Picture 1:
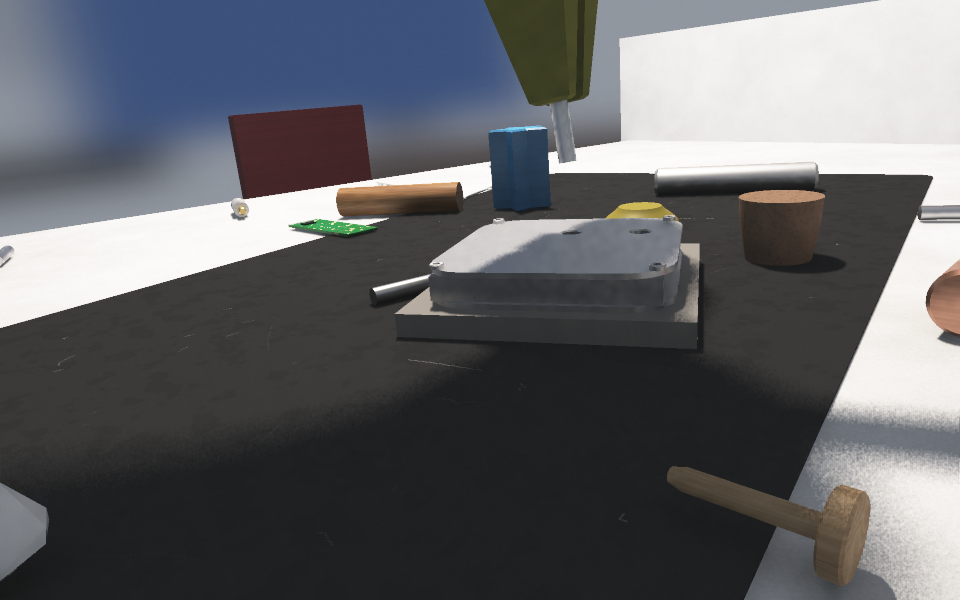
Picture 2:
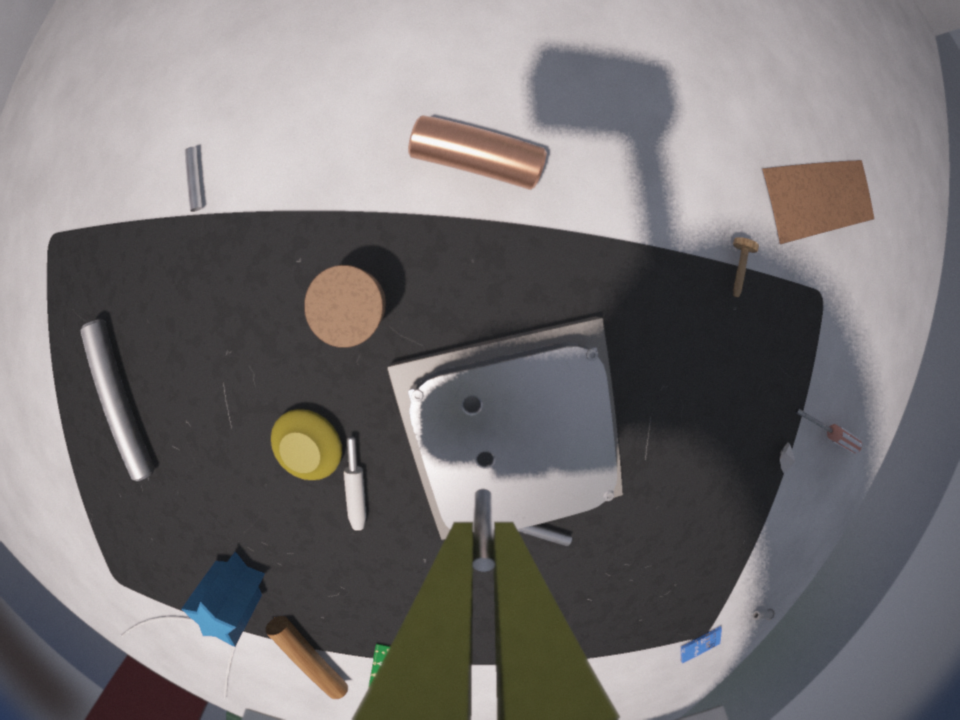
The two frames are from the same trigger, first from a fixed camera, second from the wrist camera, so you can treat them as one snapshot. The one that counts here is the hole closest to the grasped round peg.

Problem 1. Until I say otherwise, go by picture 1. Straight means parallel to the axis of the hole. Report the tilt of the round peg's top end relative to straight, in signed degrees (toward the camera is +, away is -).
-7°
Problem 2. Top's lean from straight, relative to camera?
7° away from the camera.
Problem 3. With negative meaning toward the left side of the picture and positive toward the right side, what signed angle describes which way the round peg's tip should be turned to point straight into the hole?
-7°
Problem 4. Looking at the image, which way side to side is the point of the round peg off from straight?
Right
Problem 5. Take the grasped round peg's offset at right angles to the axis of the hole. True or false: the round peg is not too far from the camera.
False
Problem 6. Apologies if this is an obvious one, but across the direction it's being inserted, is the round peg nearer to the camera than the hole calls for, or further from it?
further
